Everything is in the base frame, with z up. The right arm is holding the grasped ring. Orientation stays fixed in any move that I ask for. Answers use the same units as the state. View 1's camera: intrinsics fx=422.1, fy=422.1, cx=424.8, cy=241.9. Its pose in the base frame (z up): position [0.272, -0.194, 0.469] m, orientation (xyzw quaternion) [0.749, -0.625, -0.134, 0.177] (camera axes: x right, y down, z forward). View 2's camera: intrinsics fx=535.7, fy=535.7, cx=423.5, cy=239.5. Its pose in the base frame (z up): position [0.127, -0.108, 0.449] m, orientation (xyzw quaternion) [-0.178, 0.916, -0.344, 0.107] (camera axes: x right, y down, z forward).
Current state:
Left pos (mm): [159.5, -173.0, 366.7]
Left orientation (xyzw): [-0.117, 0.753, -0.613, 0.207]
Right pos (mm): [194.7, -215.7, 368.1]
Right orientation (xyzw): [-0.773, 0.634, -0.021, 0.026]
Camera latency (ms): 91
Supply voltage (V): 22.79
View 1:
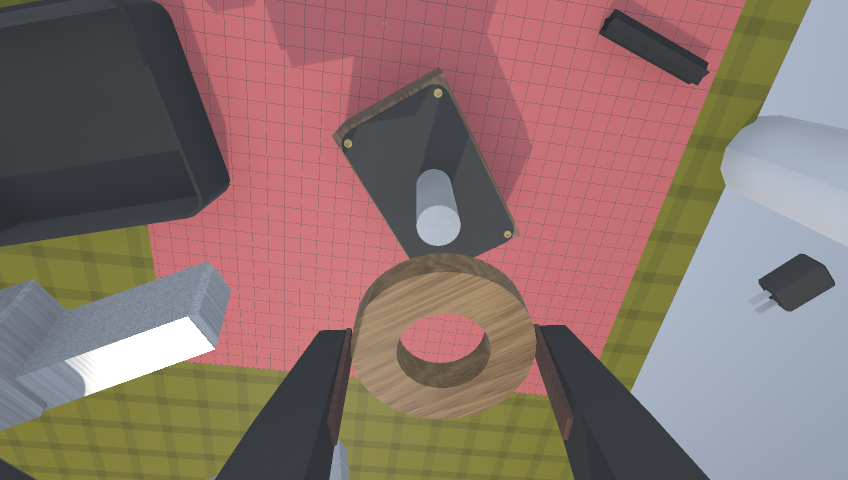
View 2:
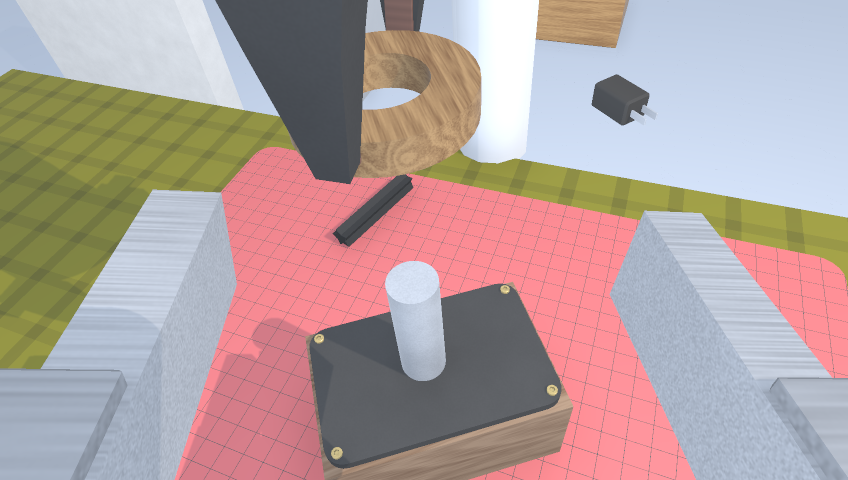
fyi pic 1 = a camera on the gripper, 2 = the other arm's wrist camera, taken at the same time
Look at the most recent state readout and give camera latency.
91 ms
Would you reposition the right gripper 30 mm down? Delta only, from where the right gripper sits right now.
[0.0, 0.0, -30.0]
